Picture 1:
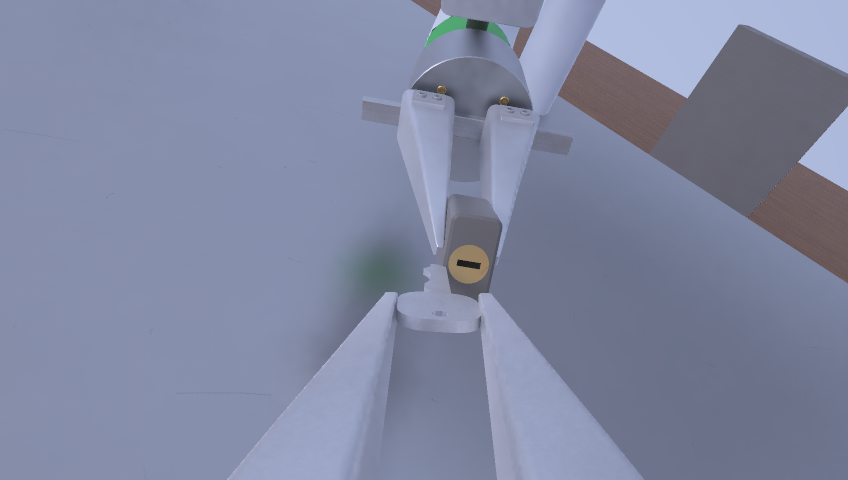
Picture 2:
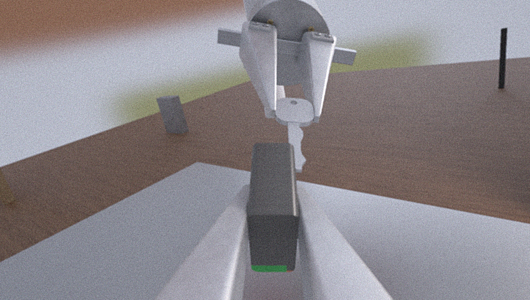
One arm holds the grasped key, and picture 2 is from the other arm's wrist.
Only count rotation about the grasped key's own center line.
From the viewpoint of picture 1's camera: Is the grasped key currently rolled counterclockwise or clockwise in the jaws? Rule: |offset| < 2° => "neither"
clockwise
